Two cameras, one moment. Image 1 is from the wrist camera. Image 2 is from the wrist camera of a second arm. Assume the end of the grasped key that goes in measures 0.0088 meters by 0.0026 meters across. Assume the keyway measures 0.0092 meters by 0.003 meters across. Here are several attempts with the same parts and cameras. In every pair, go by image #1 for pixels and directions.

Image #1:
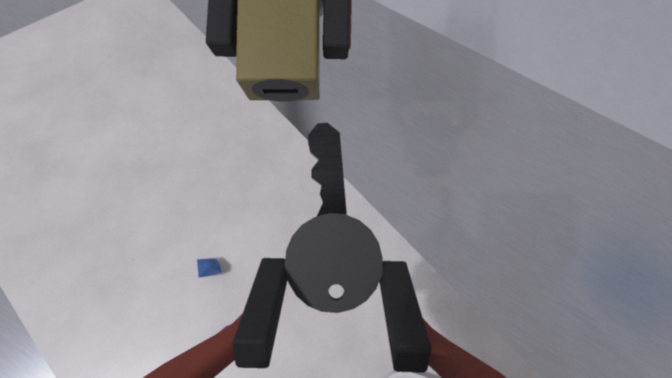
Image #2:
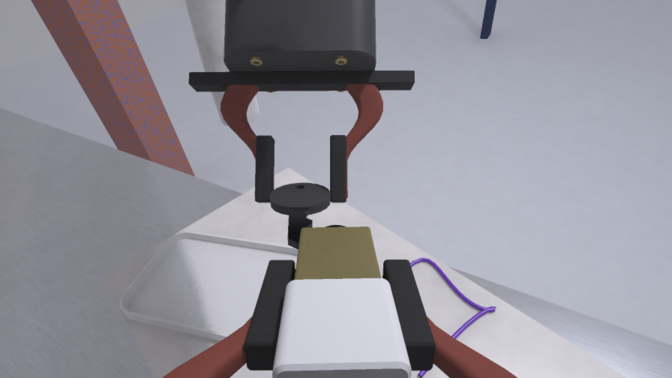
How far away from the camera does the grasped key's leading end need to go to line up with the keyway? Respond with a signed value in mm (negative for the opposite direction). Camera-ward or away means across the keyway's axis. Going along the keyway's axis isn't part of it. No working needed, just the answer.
-3
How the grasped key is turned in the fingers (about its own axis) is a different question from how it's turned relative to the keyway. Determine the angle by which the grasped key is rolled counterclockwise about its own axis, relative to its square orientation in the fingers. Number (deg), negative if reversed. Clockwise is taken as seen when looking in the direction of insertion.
0
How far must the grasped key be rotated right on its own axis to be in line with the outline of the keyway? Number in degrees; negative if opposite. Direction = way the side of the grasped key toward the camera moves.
0
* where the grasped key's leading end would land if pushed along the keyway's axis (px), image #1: (322, 97)

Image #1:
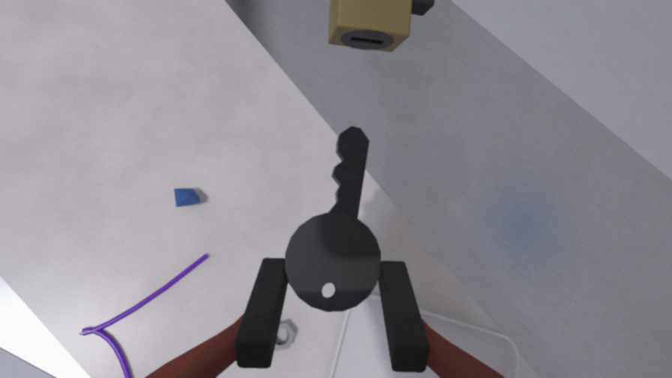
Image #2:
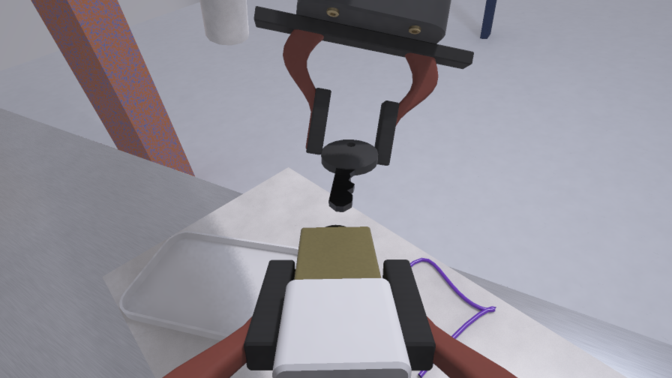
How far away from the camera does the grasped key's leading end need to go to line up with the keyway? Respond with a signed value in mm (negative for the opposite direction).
+1
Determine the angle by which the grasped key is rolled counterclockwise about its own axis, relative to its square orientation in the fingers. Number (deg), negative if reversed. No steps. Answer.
-12
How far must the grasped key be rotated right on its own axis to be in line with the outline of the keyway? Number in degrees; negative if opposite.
+1
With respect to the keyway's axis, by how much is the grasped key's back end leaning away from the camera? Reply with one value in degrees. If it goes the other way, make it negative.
-15
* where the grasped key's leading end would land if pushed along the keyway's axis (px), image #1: (360, 39)

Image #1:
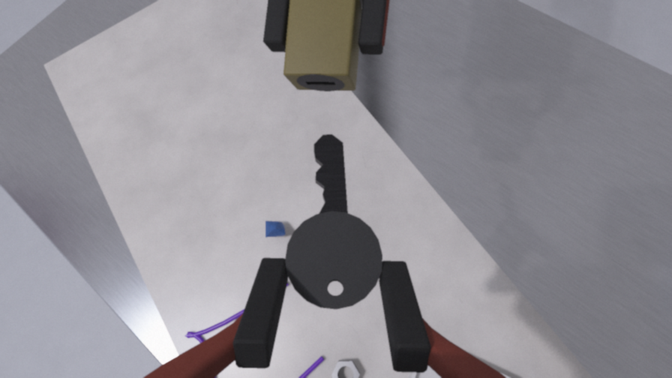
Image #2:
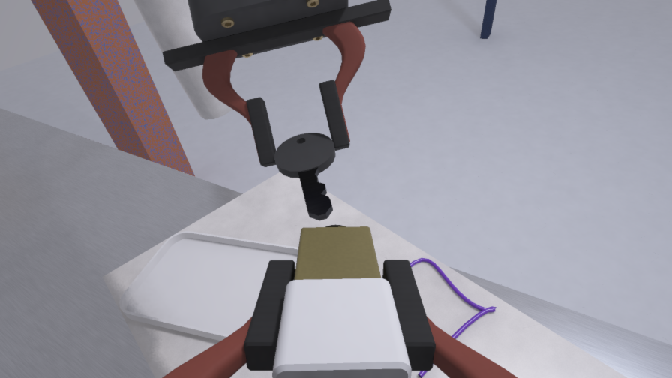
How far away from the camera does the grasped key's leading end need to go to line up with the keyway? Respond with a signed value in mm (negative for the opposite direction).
+2
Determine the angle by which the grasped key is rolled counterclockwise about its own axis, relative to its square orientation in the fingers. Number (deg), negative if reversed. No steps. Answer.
0
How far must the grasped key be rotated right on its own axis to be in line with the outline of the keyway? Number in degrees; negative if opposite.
-12
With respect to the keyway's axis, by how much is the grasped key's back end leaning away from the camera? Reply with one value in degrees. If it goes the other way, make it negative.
-21
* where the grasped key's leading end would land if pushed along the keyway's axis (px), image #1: (332, 82)

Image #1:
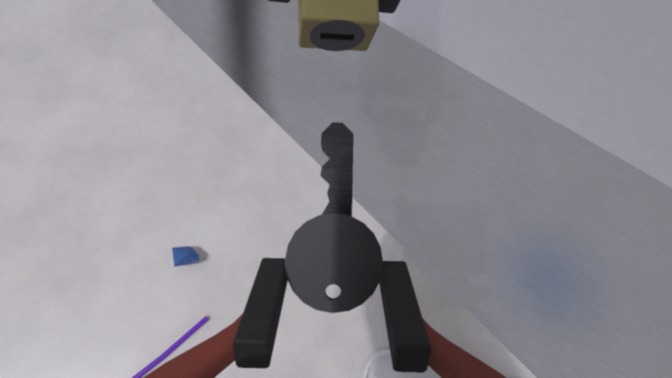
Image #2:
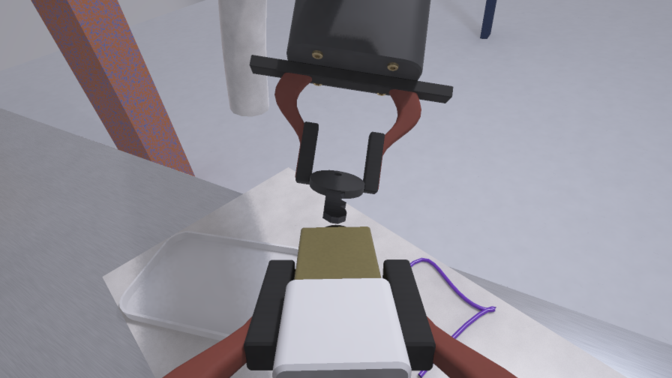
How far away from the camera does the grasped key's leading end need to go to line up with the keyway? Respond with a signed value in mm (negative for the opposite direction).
-3
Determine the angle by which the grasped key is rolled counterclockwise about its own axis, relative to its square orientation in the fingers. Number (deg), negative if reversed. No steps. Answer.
0
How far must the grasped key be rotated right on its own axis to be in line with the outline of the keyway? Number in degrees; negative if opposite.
+9
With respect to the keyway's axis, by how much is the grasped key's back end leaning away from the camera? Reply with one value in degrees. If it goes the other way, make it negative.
+1
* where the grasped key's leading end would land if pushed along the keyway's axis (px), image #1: (334, 43)

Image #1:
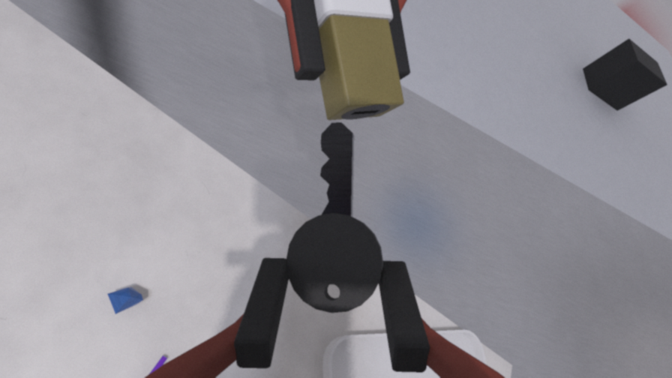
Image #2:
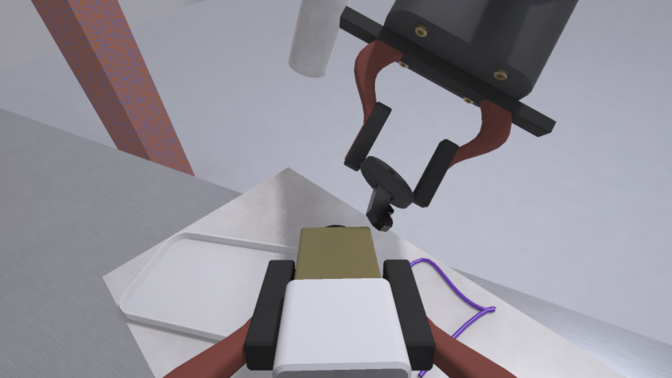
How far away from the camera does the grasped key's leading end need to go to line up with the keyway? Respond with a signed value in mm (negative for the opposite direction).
+11
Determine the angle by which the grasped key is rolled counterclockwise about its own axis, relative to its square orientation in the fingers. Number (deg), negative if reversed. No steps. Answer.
+12
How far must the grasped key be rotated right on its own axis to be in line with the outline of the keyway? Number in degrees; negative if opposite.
+39
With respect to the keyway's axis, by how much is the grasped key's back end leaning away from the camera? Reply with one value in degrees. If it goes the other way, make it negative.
-7
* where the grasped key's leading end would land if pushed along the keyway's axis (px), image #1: (334, 109)
